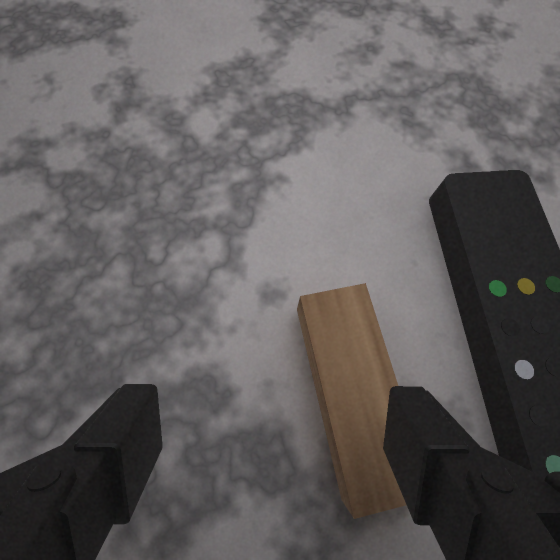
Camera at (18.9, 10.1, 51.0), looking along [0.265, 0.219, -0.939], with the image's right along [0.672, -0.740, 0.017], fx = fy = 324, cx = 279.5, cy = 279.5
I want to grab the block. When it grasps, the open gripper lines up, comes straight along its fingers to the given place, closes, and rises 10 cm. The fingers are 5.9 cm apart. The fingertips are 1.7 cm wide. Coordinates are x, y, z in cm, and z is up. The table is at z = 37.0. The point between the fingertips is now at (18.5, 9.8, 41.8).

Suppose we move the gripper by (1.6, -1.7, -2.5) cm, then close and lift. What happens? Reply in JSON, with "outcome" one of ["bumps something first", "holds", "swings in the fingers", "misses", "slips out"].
{"outcome": "holds"}
